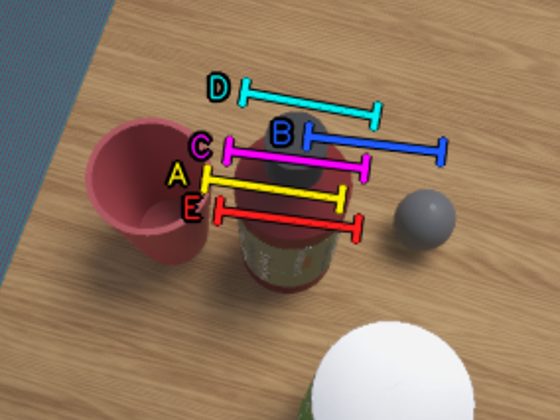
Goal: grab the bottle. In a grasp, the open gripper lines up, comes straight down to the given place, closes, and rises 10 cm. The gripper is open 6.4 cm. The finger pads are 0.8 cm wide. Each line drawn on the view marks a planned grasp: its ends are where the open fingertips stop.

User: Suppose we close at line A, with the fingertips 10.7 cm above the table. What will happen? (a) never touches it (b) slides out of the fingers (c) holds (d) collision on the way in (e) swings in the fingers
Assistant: b
